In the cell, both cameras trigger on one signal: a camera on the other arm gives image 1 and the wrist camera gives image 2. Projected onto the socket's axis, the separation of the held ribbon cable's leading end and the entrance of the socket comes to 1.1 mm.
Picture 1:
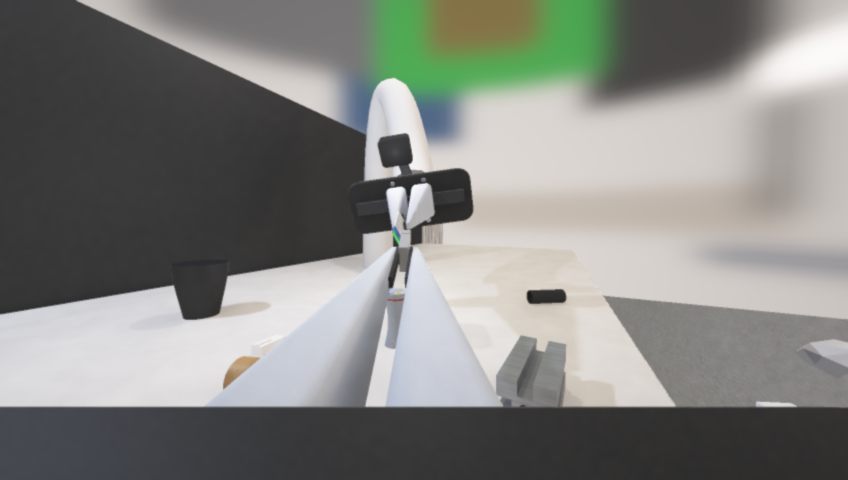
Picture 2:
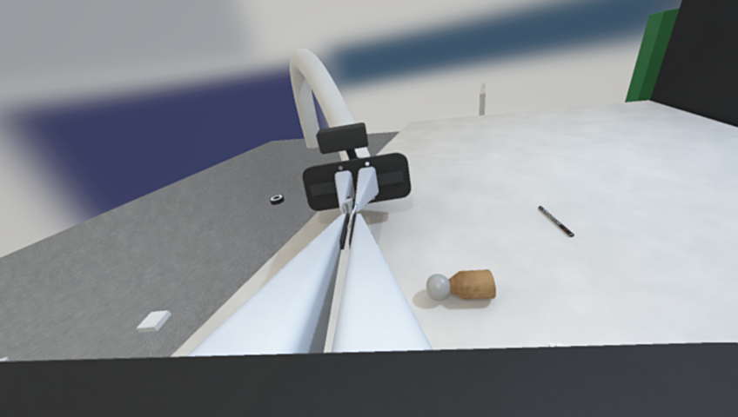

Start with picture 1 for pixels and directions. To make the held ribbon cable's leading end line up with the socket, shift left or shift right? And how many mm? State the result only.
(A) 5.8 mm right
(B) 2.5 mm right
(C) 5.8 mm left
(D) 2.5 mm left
A
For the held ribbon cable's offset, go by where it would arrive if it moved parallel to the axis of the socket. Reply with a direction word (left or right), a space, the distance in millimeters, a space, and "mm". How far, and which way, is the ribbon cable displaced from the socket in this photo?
left 5.8 mm
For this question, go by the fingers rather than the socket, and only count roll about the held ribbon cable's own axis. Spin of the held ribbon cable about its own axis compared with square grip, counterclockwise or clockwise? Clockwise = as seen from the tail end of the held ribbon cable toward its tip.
Clockwise
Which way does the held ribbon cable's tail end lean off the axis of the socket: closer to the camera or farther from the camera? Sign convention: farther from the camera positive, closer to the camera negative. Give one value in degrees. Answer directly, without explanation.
0.0
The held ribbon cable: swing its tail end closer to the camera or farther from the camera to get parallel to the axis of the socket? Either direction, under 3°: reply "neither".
neither
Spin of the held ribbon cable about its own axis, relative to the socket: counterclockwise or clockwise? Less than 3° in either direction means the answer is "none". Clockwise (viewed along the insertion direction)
Clockwise
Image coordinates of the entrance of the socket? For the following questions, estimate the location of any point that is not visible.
(406, 241)
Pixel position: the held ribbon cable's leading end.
(397, 239)
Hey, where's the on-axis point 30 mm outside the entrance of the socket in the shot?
(409, 223)
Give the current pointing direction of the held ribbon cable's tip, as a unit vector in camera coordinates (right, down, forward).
[0.00, 0.38, -0.92]
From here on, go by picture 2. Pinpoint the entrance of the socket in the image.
(347, 211)
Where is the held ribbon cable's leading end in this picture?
(355, 210)
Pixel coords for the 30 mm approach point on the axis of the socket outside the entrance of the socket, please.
(342, 219)
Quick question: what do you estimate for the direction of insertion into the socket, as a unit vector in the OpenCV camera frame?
[0.01, -0.11, 0.99]
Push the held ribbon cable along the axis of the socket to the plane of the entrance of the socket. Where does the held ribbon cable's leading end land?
(355, 210)
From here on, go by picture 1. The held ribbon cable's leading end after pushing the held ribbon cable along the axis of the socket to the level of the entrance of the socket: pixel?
(396, 240)
